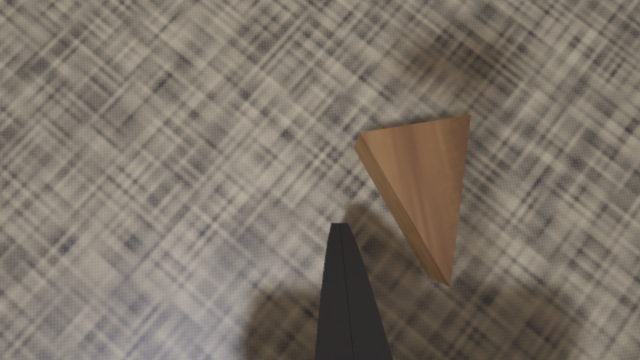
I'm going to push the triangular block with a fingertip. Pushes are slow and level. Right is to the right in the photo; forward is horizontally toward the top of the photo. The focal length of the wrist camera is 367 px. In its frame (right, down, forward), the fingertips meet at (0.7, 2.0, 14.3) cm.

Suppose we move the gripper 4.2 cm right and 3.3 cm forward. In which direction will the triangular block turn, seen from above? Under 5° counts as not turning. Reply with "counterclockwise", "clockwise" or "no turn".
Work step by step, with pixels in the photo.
The push goes from (338, 230) to (441, 147).
In the photo, it goes mostly right.
The center of mass is at (417, 180). Projected to the push's height, it's at (421, 178).
The push's line passes above the center of mass.
Pushing right, above the center of mass, turns it clockwise.
Answer: clockwise
